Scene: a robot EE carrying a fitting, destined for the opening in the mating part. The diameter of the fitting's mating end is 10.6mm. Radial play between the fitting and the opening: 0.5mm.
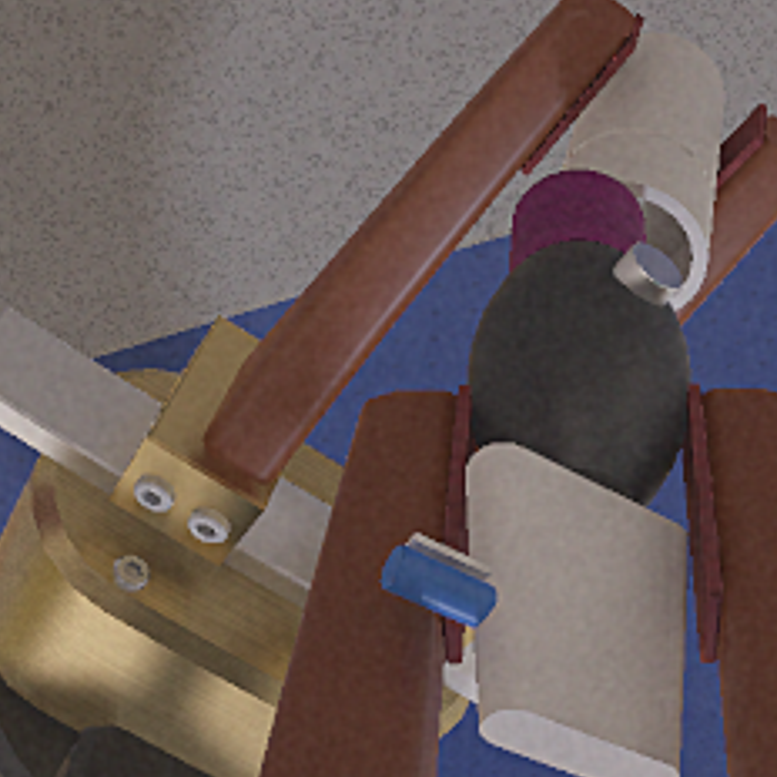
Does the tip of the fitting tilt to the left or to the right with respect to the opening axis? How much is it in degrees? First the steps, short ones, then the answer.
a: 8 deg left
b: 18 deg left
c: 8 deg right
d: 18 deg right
Tip at (578, 222)
30 mm back along its center line: (579, 487)
If it were straight, that would be at (509, 479)
The difference has a component of 70.5 px to the right
At about 16.11 px/mm, that's 70.5 / 16.11 = 4.4 mm
Its tail end leans asin(4.4 / 30) = 8° that way, so its tip points to the left
Answer: a

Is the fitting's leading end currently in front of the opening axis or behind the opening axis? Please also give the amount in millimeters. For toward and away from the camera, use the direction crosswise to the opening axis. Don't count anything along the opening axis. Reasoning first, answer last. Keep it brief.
Tip at (578, 222), opening at (623, 254)
Gap along the axis ≈ 2.1 mm
Pushed straight in, it lands at (581, 209)
Its miss has a component of 34.3 px toward the viewer
Scale that way ≈ 10.14 px/mm
Offset = 34.3 / 10.14 = 3.4 mm
Answer: 3.4 mm in front

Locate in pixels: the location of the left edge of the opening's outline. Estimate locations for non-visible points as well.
(555, 238)

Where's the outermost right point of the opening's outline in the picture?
(690, 270)

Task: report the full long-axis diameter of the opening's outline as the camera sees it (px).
138

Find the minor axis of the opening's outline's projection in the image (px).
114

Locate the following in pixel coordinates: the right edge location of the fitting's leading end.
(639, 232)

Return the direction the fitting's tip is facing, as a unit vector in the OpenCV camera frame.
[-0.01, -0.60, 0.80]

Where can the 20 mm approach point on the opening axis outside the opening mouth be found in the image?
(591, 410)

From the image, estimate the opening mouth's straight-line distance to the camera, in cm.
10.8 cm

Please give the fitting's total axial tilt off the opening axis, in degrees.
8
